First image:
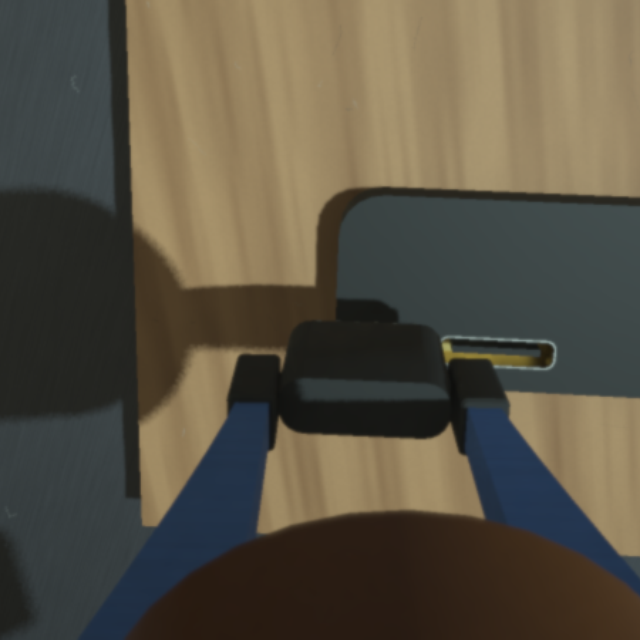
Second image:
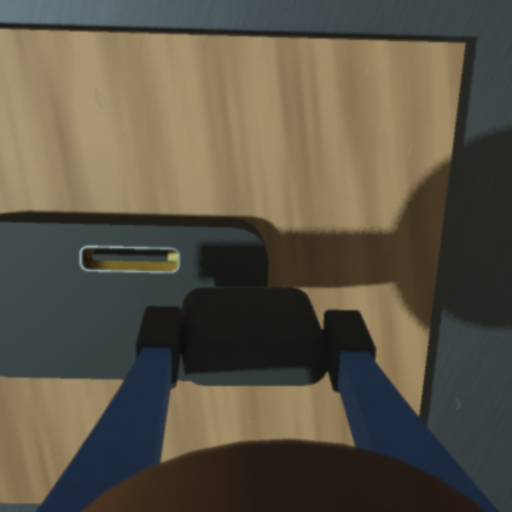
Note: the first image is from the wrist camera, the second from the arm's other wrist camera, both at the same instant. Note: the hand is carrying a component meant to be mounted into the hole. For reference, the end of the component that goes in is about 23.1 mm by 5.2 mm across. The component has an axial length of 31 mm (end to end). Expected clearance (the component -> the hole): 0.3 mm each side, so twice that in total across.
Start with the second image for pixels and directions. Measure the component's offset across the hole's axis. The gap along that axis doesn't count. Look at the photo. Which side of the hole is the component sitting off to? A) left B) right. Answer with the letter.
B

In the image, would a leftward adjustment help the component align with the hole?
Yes

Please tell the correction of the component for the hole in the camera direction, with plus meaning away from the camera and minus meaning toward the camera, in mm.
-5.3 mm
